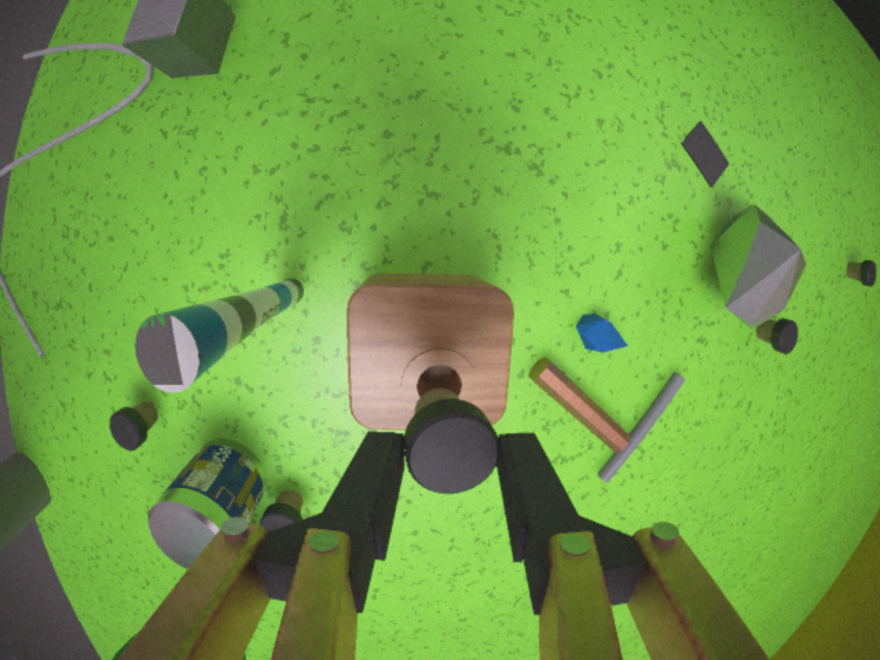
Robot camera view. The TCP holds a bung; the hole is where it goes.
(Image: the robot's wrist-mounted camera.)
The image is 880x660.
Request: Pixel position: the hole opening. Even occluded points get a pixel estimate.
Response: (439, 386)
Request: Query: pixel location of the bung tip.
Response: (438, 411)
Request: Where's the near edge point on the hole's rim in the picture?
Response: (434, 365)
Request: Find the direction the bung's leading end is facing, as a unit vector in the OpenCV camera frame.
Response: [-0.14, -0.21, 0.97]
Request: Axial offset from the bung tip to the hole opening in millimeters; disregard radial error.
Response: 28 mm
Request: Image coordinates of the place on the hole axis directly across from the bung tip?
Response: (448, 420)
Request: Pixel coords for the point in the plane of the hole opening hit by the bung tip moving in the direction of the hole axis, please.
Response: (431, 378)
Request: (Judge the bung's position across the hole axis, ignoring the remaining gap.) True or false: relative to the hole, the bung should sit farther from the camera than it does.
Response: True
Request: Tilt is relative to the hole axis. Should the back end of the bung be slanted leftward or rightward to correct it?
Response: It should be slanted leftward.
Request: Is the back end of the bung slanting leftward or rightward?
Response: It slants rightward.
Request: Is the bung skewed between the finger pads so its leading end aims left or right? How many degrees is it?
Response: left, 10°
